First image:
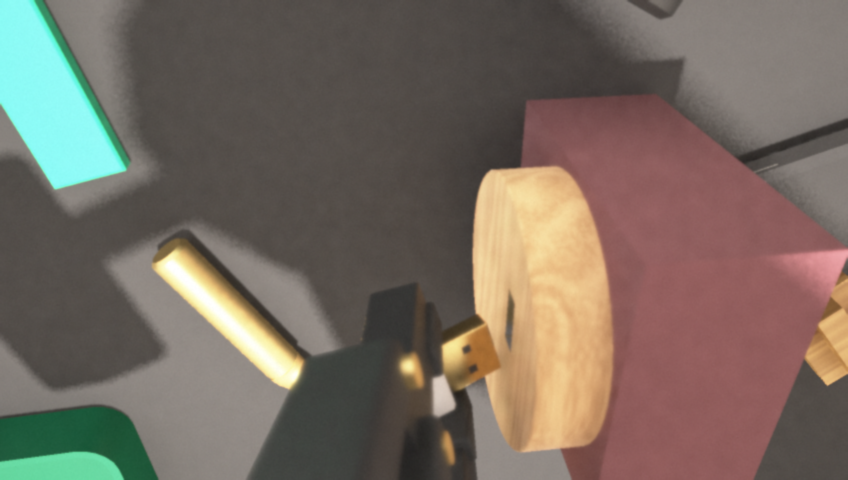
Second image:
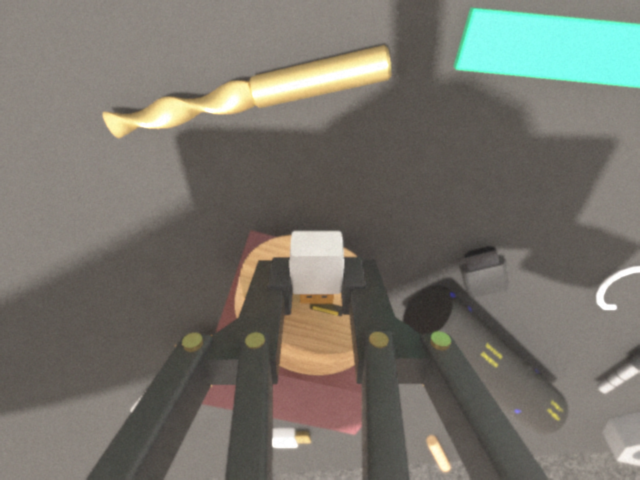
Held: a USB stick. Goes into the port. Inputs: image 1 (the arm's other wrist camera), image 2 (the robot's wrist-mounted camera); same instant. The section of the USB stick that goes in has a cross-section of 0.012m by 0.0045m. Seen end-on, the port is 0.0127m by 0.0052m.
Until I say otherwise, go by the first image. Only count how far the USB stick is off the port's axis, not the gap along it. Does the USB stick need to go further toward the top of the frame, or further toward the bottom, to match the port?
Further toward the top

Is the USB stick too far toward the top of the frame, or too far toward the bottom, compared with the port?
Too far toward the bottom

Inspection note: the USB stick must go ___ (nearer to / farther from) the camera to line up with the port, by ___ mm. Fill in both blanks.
Nearer to, 3 mm

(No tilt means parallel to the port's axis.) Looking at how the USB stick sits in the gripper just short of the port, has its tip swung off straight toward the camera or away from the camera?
Its tip has swung 2° away from the camera.

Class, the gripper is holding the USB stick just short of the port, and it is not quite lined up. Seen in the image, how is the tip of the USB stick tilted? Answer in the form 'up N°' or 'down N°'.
up 22°

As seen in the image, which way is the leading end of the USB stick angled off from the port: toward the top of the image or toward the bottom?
top

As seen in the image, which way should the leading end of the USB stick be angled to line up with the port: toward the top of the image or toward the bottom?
bottom
